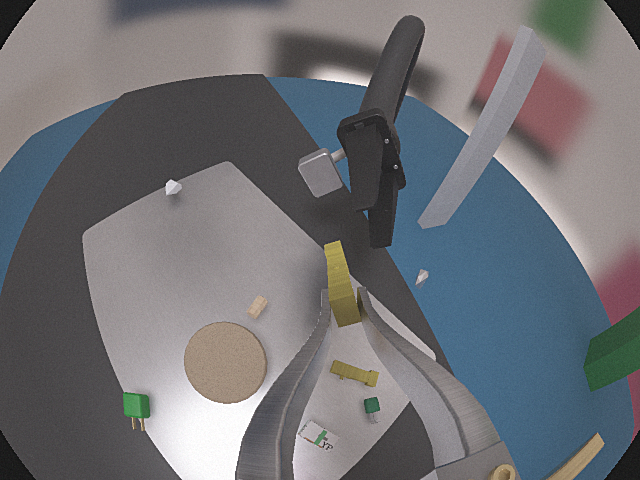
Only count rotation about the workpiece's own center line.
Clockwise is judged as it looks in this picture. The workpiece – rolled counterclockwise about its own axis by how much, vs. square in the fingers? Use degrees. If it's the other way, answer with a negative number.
14

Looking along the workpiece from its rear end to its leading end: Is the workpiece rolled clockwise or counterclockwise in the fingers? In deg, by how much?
14 degrees counterclockwise

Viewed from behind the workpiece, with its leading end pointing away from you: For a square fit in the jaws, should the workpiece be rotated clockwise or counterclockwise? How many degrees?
14 degrees clockwise
